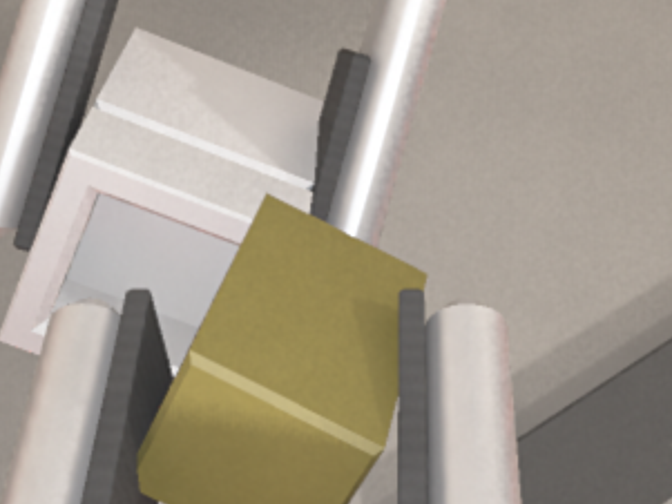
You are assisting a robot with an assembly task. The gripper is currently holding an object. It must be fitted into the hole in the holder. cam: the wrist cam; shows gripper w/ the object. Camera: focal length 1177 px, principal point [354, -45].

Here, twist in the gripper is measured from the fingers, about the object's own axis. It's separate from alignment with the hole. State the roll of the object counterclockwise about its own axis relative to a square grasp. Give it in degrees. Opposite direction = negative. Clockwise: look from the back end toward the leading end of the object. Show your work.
Across its leading end, its midline runs from [242, 253] to [386, 326]
Square in the fingers, that would run from [237, 281] to [394, 299]
So it's rolled about 26° clockwise
Final answer: -26
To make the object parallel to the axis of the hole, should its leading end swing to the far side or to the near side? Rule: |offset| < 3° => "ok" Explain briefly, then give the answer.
If it were straight, the object would be seen about 36° from end-on
It's seen about 42° from end-on
Its back end leans 42 - 36 = 6° to the far side, so its leading end points to the near side
Final answer: far side
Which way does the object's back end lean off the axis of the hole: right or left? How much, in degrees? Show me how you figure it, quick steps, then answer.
Leading end at [314, 290]
20 mm back along its center line: [255, 447]
If it were straight, that would be at [295, 440]
The difference has a component of 36.2 px left
At about 12.22 px/mm, that's 36.2 / 12.22 = 3.0 mm
Its back end leans asin(3.0 / 20) = 9° that way, so its leading end points right
Final answer: left, 9°
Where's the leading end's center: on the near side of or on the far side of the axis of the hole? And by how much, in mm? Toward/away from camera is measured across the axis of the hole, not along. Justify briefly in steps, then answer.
Leading end at [314, 290], hole at [146, 293]
Gap along the axis ≈ 10.7 mm
Pushed straight in, it lands at [322, 228]
Its miss has a component of 102.6 px to the near side
Scale that way ≈ 7.84 px/mm
Offset = 102.6 / 7.84 = 13.1 mm
Final answer: near side, 13.1 mm
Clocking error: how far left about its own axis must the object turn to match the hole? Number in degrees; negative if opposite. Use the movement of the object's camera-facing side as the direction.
1
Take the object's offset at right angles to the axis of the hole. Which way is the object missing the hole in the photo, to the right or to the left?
It's missing it to the right.
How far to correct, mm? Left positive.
16.7 mm
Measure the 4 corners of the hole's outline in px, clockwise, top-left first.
[94, 198], [252, 258], [195, 381], [44, 326]
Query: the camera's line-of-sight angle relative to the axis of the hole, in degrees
38°
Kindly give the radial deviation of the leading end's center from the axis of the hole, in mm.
21.2 mm
